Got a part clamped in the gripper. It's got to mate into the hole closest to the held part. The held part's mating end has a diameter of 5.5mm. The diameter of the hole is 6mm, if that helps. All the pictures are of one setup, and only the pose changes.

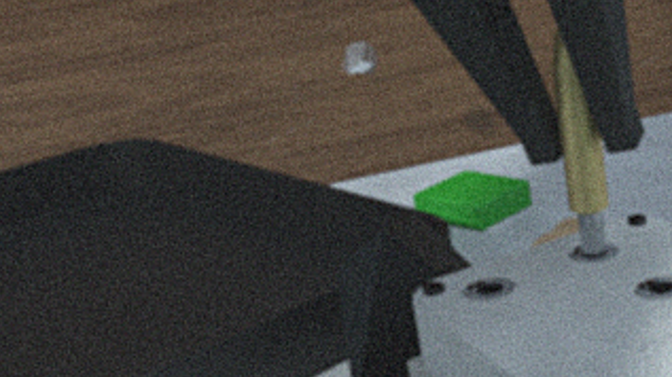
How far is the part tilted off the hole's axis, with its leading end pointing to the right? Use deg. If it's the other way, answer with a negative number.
0
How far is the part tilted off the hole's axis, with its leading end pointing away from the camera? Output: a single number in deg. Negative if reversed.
0
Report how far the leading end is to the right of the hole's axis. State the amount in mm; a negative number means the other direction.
0
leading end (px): x=594, y=252
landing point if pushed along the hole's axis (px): x=594, y=253

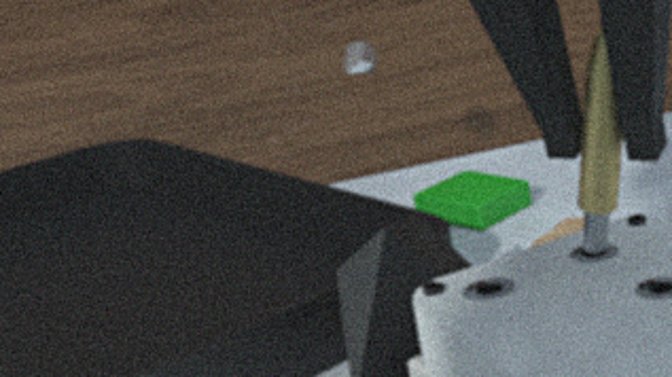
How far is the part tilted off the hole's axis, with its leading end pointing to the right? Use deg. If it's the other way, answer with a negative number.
-9
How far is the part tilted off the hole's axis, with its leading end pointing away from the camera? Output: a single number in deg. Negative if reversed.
5
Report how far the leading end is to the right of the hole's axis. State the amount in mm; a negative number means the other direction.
0
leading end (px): x=594, y=250
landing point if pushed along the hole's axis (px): x=594, y=252

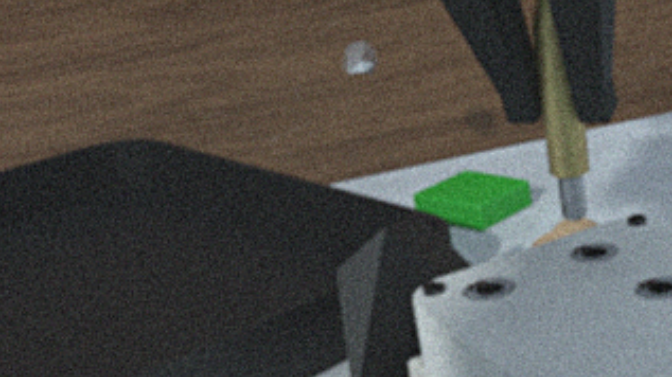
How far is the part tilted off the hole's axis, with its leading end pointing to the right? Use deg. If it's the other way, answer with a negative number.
0
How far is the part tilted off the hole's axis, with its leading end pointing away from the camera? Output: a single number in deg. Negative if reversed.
0
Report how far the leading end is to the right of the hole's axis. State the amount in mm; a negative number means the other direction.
-3
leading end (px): x=575, y=217
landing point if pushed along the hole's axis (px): x=579, y=251

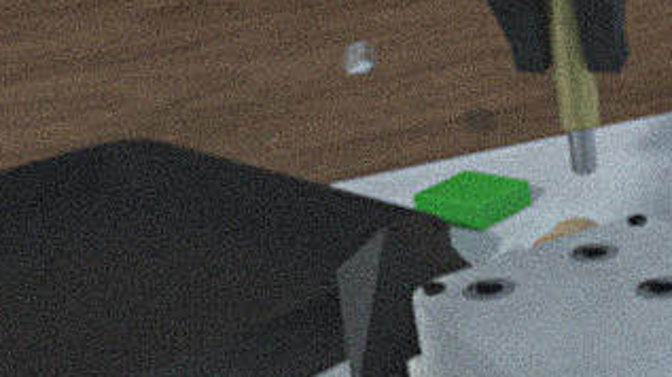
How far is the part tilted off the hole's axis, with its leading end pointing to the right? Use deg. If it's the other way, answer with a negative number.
0
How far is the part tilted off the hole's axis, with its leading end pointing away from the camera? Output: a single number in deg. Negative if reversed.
0
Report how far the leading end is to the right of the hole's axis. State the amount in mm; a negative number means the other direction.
0
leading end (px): x=585, y=172
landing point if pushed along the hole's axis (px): x=594, y=252

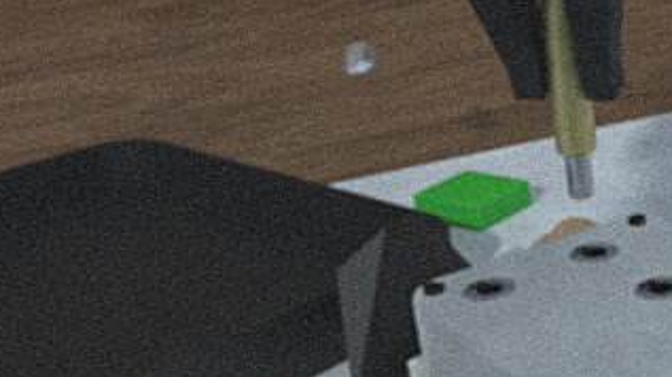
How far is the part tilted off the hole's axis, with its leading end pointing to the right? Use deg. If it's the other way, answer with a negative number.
0
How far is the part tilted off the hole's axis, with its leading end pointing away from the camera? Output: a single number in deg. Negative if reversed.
0
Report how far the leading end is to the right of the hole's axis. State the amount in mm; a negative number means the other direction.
-1
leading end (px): x=582, y=196
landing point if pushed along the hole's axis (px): x=588, y=248

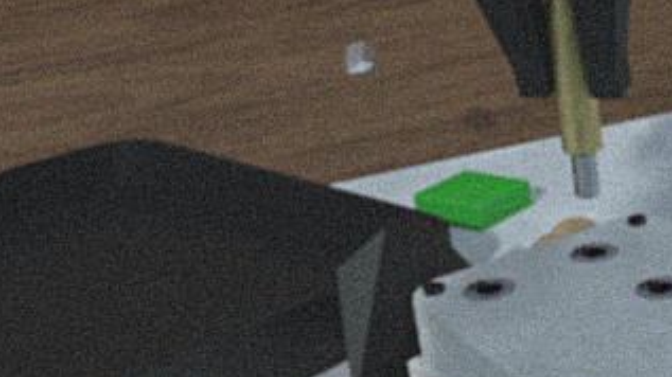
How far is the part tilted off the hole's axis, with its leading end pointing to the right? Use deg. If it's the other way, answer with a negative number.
0
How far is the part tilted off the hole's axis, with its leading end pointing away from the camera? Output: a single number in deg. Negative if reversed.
0
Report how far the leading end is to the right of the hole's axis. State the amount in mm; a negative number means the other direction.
0
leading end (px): x=588, y=196
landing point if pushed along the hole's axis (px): x=594, y=252

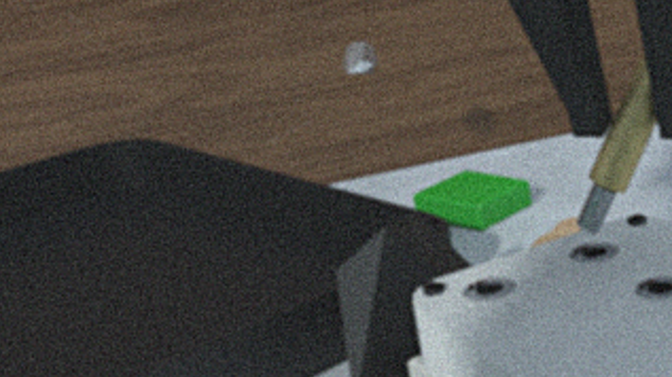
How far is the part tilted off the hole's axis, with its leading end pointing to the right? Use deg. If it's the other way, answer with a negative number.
-29
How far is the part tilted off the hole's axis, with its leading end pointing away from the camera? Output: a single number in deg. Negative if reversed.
-6
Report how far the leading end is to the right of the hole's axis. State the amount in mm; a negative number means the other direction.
-1
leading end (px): x=586, y=230
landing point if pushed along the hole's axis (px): x=590, y=263

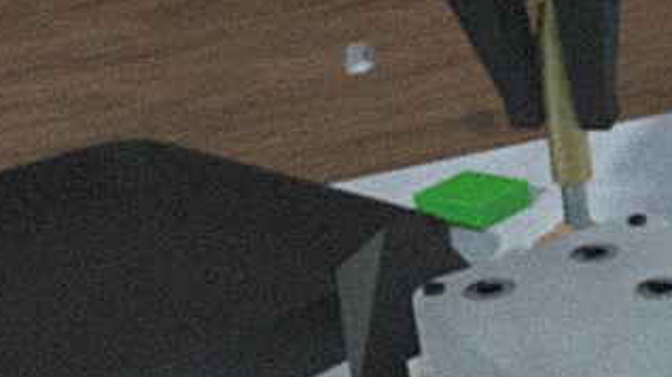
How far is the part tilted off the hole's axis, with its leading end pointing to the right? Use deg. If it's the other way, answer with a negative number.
0
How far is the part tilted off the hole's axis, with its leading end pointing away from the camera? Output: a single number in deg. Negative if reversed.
0
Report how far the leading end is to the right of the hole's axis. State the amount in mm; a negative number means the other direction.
-3
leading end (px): x=577, y=225
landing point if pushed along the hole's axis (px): x=581, y=251
